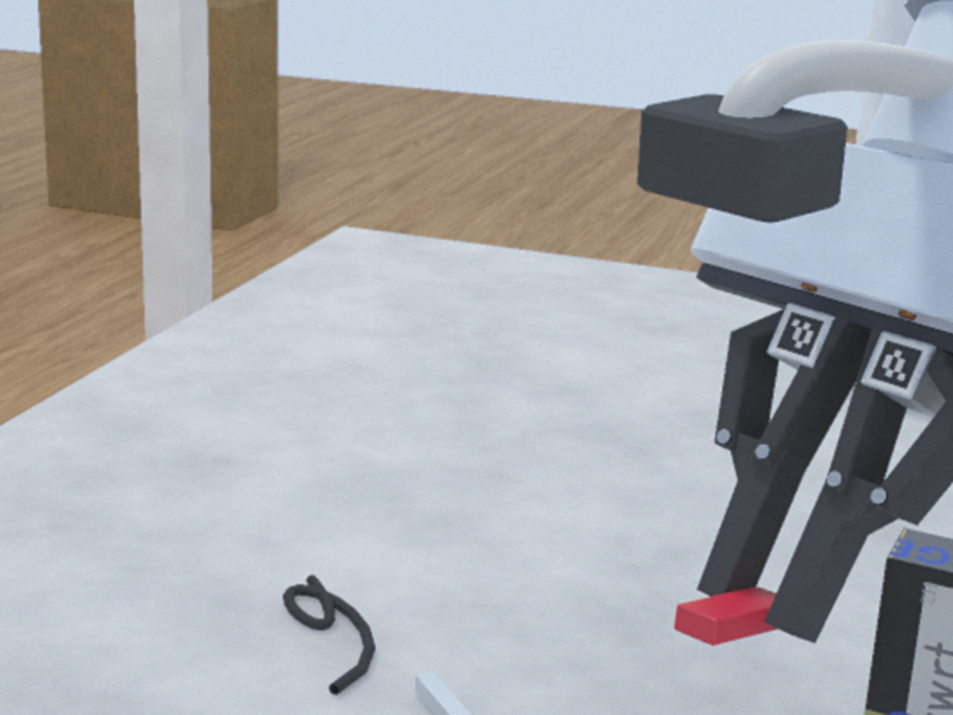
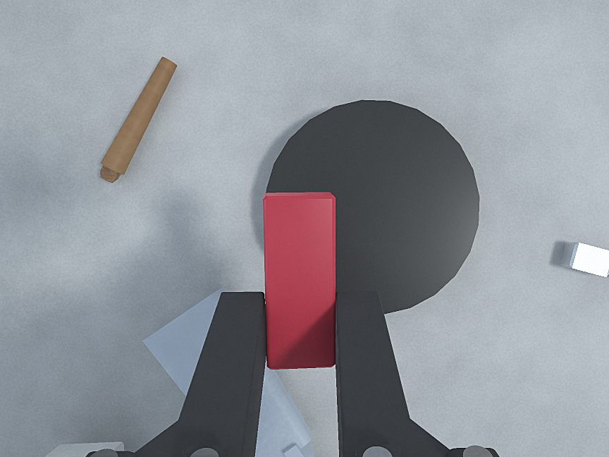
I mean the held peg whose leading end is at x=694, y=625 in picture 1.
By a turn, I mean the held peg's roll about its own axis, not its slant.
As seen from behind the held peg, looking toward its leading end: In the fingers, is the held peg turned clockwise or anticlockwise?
Clockwise
